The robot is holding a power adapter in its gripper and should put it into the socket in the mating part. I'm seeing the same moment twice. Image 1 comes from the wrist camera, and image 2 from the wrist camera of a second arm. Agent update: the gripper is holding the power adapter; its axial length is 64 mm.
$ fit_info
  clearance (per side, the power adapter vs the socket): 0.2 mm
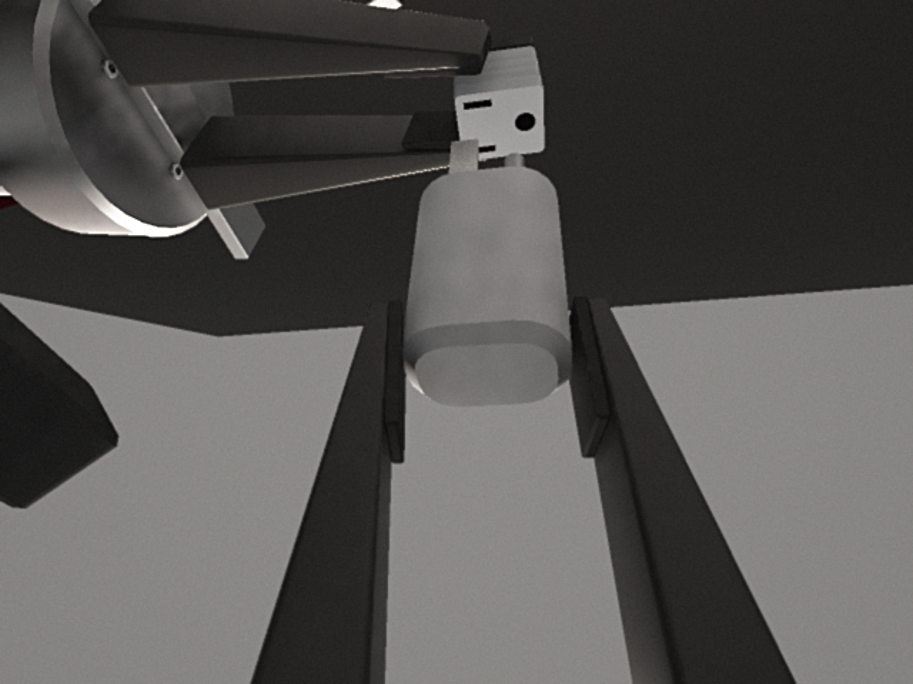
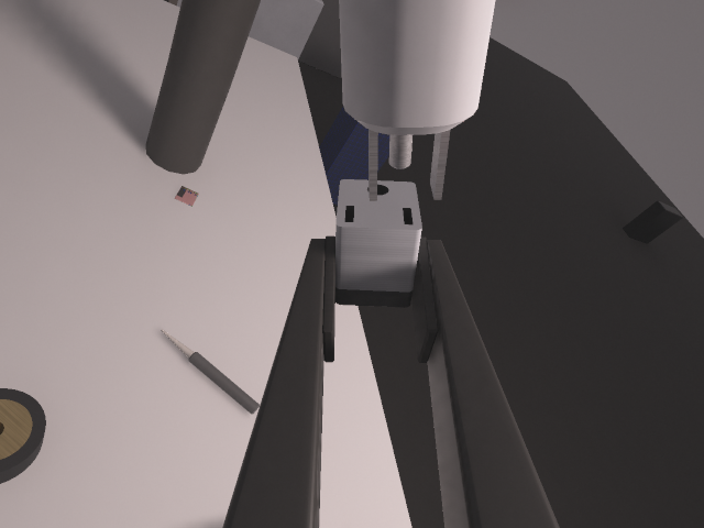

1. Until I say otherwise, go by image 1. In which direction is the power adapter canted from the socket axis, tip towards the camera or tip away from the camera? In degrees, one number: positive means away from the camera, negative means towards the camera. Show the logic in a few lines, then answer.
If it were straight, the power adapter would be seen about 37° from end-on
It's seen about 35° from end-on
Its tail end leans 37 - 35 = 2° towards the camera, so its tip points away from the camera
So: 2
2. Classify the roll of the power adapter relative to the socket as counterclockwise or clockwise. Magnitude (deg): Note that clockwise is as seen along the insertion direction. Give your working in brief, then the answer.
Across its tip, its midline runs from (456, 166) to (523, 159)
Matched to the socket, that would run from (456, 165) to (524, 160)
So it's rolled about 2° counterclockwise
So: 2 deg counterclockwise
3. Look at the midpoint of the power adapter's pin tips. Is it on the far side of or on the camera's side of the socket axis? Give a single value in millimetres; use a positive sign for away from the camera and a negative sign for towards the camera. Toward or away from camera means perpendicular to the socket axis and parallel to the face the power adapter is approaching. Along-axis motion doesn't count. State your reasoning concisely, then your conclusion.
Image 1: tip at (489, 162), socket at (501, 125)
Image 2: tip at (401, 179), socket at (378, 202)
Let g be the gap along the axis, d the offset away from image 1's camera, and s the offset to the right in image 1
s ≈ -3.7 mm
In image 1 it looks 8.1 mm out along the axis: 0.57 g + 0.82 d + 0.02 s = 8.1
In image 2 it looks 5.2 mm out along the axis: 0.86 g + 0.04 d + 0.51 s = 5.2
Solving: g = 8.0 mm, d = 4.4 mm
So: 4.4
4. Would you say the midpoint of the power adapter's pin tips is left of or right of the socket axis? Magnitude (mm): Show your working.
Tip at (489, 162), socket at (501, 125)
Gap along the axis ≈ 8.1 mm
Pushed straight in, it lands at (487, 142)
Its miss has a component of 15.1 px left
Scale that way ≈ 4.08 px/mm
Offset = 15.1 / 4.08 = 3.7 mm
So: 3.7 mm left
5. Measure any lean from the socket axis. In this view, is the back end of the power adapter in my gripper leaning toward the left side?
Yes
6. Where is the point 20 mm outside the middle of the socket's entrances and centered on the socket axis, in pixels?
(507, 177)
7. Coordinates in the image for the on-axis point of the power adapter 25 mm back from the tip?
(488, 231)
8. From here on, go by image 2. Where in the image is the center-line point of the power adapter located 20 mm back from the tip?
(407, 85)
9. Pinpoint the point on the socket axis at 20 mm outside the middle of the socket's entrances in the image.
(384, 116)
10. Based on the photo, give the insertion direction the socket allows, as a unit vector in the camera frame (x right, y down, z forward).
[-0.03, 0.78, 0.62]
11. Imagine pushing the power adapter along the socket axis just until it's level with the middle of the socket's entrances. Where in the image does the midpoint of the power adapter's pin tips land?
(398, 212)
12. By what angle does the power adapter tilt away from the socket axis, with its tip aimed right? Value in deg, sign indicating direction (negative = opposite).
3
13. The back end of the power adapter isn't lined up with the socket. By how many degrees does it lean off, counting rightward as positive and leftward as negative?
-3°
